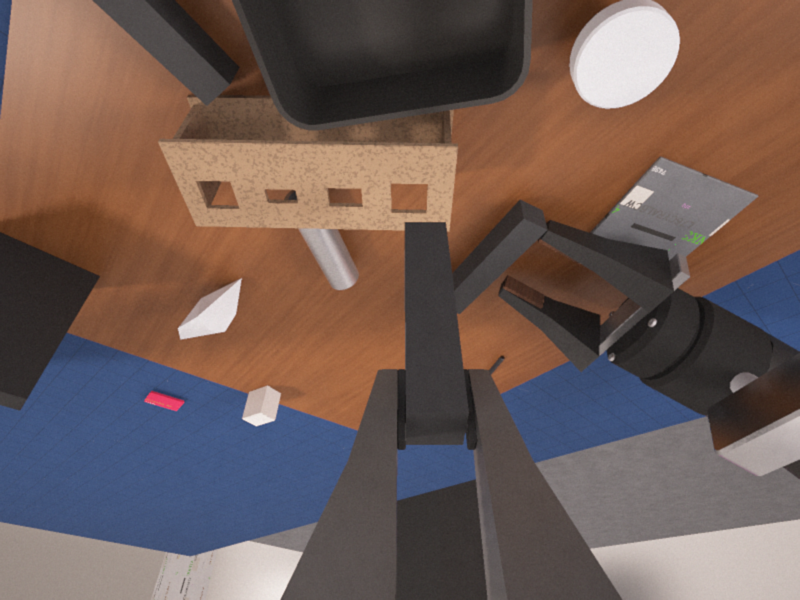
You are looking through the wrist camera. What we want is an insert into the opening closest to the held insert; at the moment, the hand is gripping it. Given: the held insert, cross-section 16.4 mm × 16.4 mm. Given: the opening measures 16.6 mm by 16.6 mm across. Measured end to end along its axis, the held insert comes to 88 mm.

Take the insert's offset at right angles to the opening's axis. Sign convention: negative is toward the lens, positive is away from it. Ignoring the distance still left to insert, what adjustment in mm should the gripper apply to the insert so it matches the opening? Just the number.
4
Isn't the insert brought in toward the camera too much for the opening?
Yes
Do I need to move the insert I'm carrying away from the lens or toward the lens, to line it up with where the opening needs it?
I need to move it away from the lens.
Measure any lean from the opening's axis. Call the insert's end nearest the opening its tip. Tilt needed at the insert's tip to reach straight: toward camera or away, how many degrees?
Toward, 7°
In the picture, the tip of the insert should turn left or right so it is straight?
right
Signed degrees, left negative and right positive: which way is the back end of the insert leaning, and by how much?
+2°
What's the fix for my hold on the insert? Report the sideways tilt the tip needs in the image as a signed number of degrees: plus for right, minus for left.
2°
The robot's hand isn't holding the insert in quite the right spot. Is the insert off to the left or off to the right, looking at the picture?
It's off to the right.
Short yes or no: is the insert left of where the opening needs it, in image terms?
No
